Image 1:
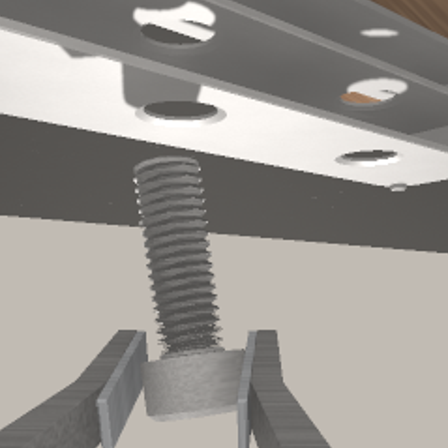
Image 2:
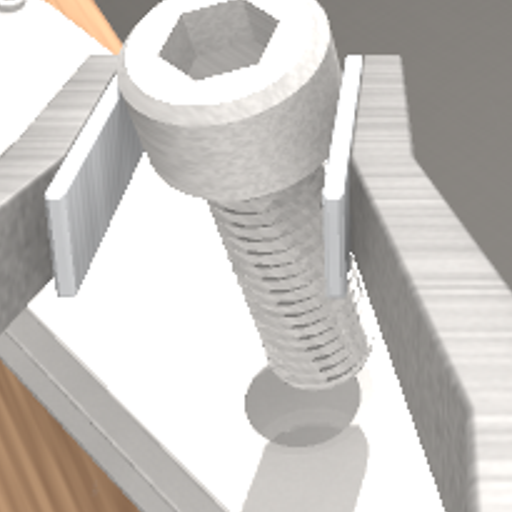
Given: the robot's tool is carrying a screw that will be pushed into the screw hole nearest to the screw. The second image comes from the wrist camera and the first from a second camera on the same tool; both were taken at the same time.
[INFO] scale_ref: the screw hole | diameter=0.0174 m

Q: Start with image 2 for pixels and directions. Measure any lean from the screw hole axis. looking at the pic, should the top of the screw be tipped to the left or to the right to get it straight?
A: right
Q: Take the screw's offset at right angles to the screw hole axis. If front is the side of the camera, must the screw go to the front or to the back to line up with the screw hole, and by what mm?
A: To the back, 1 mm.
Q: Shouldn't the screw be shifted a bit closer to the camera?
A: No
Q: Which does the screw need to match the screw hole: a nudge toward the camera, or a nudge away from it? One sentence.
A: It needs a nudge away from the camera.
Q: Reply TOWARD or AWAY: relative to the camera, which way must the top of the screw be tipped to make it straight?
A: AWAY
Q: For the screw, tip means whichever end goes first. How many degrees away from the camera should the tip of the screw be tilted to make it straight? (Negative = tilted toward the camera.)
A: -2.2°
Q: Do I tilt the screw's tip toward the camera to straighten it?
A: Yes.
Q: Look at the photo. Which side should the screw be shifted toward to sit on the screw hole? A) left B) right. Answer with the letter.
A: A
